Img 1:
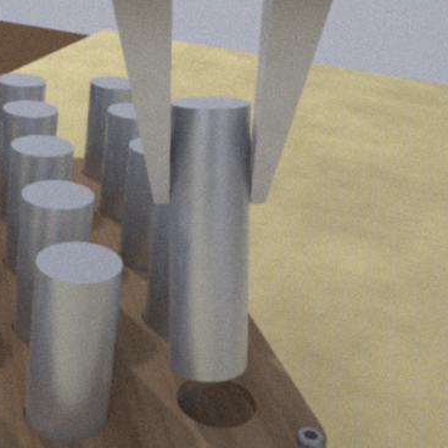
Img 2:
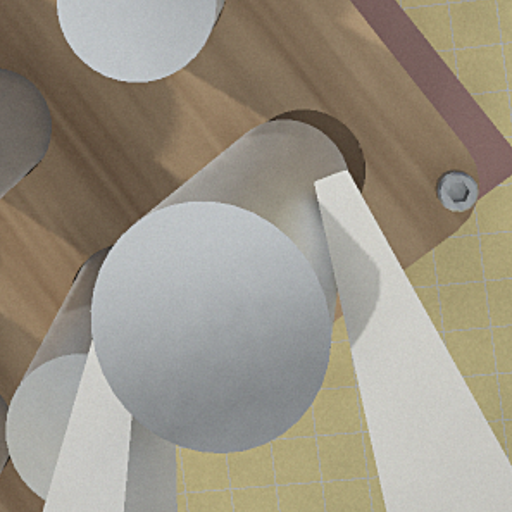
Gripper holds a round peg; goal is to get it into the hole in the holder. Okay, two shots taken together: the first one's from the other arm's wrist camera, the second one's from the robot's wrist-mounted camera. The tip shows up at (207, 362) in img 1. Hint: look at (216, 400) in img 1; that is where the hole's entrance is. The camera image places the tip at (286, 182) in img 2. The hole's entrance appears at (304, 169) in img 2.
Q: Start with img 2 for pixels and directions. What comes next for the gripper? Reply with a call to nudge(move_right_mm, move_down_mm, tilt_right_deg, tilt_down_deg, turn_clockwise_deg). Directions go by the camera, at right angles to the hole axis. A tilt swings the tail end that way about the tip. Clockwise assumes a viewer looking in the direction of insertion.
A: nudge(3.5, 0.2, 8, 5, 0)
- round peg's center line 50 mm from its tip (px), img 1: (209, 163)
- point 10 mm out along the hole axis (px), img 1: (221, 365)
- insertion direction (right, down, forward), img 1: [-0.10, 0.96, 0.26]
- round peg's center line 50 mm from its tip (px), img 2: (235, 273)
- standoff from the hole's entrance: 9.5 mm
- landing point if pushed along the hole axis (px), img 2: (283, 167)
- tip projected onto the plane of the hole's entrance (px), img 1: (203, 395)
